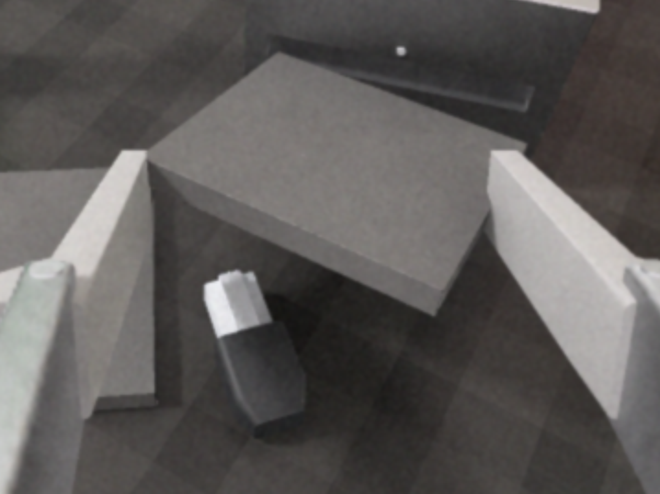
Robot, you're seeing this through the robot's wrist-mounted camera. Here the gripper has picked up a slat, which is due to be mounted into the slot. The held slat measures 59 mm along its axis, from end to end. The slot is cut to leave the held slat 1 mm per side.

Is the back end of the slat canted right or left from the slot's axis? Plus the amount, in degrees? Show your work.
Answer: Leading end at [393, 106]
50 mm back along its center line: [300, 209]
If it were straight, that would be at [356, 277]
The difference has a component of 68.5 px left
At about 5.09 px/mm, that's 68.5 / 5.09 = 13.5 mm
Its back end leans asin(13.5 / 50) = 16° that way, so its leading end points right
=> Left, 16°

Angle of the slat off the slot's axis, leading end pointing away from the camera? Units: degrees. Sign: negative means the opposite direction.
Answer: 16

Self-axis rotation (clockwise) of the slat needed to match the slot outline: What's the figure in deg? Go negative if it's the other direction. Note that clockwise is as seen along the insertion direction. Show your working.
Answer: Across its leading end, its midline runs from [277, 63] to [522, 155]
Matched to the slot, that would run from [277, 61] to [522, 157]
So it's rolled about 1° counterclockwise
=> 1

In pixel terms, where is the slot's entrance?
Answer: [396, 72]

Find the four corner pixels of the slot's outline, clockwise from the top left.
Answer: [267, 33], [535, 87], [525, 112], [266, 59]

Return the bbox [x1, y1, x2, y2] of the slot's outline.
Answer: [266, 33, 535, 112]

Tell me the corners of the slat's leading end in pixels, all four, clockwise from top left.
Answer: [278, 51], [527, 143], [518, 166], [275, 74]

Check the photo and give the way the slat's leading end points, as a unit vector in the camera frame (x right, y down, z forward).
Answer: [0.48, -0.48, 0.73]

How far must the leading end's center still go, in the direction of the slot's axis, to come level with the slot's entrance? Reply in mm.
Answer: 11.4 mm

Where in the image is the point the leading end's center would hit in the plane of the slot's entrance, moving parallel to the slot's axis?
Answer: [400, 75]

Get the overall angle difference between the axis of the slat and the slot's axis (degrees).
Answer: 22°
